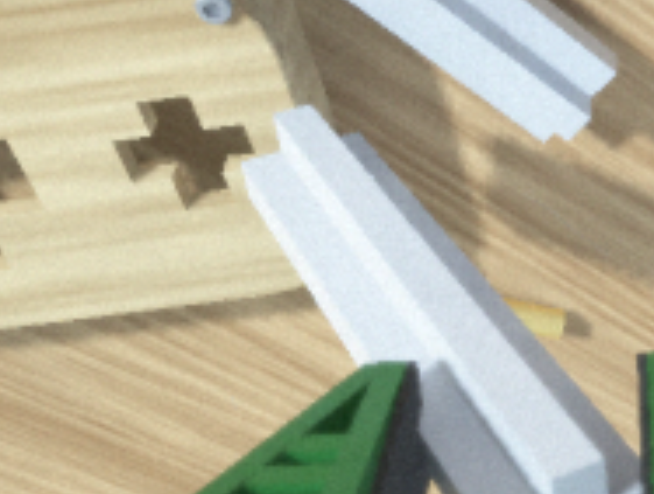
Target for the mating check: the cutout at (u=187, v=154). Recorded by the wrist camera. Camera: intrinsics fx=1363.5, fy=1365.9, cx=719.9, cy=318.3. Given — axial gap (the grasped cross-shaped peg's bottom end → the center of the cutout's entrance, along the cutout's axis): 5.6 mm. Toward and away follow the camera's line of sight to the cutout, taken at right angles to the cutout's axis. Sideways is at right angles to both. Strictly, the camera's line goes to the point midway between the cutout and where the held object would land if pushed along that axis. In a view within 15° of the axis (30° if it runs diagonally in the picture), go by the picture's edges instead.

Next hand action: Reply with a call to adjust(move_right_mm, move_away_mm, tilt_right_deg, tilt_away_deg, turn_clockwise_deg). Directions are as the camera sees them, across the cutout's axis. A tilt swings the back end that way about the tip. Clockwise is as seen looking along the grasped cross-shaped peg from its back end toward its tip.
adjust(-14.9, 9.2, -20, 21, -7)

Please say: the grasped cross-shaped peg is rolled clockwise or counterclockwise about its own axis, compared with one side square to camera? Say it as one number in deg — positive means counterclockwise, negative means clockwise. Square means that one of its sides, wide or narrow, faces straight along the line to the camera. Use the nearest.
-22
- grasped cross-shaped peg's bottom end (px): (304, 163)
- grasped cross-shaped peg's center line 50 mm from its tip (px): (433, 335)
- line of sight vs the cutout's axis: 38°
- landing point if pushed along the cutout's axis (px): (310, 140)
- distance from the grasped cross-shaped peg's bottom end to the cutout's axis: 0.018 m
